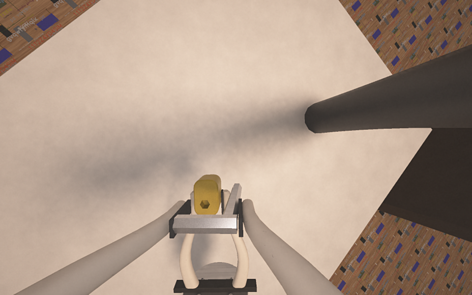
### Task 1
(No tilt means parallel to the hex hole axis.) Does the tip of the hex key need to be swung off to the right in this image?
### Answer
No.
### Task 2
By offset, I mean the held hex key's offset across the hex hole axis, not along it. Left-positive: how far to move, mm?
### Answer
22 mm
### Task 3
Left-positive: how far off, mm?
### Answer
-22 mm
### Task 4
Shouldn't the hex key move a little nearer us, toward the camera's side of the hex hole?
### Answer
No
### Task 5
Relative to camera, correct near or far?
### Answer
Far
